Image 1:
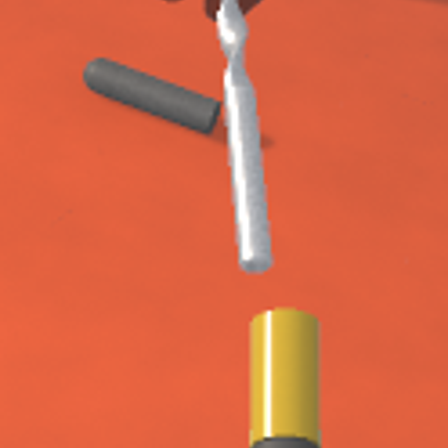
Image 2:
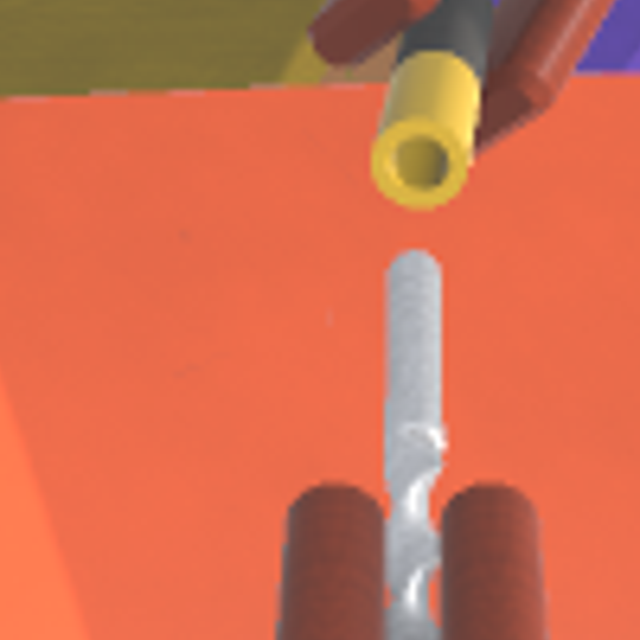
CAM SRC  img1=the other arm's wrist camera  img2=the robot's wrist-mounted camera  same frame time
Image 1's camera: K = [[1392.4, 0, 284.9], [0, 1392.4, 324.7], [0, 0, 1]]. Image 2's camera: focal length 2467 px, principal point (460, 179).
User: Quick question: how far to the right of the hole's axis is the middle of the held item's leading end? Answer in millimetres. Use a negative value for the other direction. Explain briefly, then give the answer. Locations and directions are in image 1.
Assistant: Leading end at (256, 267), hole at (285, 324)
Gap along the axis ≈ 8.7 mm
Pushed straight in, it lands at (255, 337)
Its miss has a component of 29.7 px left
Scale that way ≈ 9.24 px/mm
Offset = 29.7 / 9.24 = 3.2 mm
=> -3.2
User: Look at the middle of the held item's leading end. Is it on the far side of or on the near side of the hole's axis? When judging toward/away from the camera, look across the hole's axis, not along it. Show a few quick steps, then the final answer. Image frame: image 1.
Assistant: Image 1: leading end at (256, 267), hole at (285, 324)
Image 2: leading end at (414, 271), hole at (419, 164)
Let g be the gap along the axis, d the offset away from image 1's camera, and s the offset to the right in image 1
s ≈ -3.2 mm
In image 1 it looks 6.4 mm out along the axis: 0.9 g - 0.44 d - 0.01 s = 6.4
In image 2 it looks 7.6 mm out along the axis: 0.4 g + 0.81 d - 0.44 s = 7.6
Solving: g = 8.7 mm, d = 3.3 mm
=> far side
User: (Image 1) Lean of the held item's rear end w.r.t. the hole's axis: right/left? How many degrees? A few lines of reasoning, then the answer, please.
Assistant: Leading end at (256, 267)
30 mm back along its center line: (234, 47)
If it were straight, that would be at (258, 49)
The difference has a component of 23.6 px left
At about 8.25 px/mm, that's 23.6 / 8.25 = 2.9 mm
Its rear end leans asin(2.9 / 30) = 6° that way, so its leading end points right
=> 6° left
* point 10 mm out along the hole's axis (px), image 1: (285, 242)
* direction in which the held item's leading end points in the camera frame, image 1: [0.10, 0.90, -0.42]
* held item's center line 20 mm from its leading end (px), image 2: (414, 418)
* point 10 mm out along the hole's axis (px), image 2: (407, 219)
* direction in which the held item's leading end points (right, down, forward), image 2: [-0.02, -0.44, 0.90]
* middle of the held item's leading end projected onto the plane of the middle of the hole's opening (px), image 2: (423, 221)
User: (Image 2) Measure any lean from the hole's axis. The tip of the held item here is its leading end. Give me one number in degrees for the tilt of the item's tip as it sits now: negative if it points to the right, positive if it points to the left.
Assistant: +5°
